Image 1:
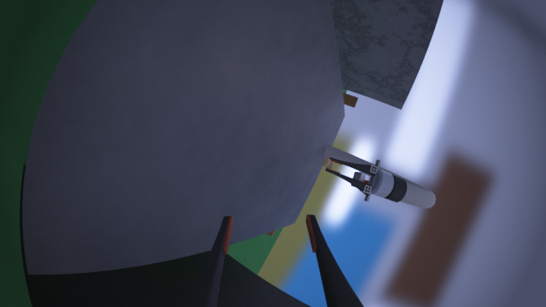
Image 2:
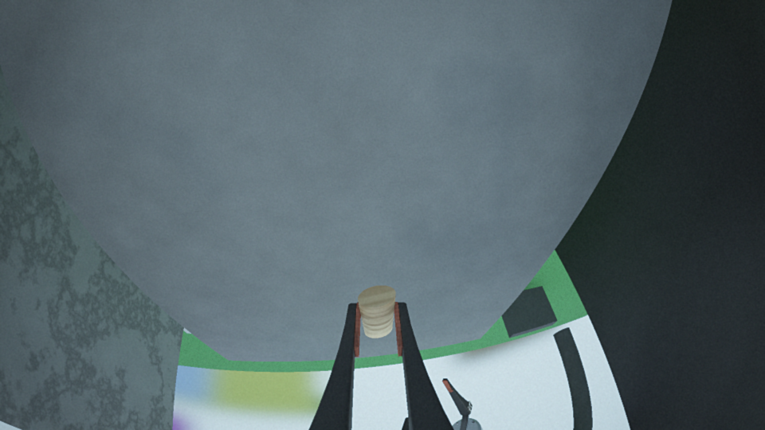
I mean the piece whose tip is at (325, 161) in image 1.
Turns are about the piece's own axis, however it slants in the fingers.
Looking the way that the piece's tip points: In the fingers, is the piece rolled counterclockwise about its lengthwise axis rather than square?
Yes
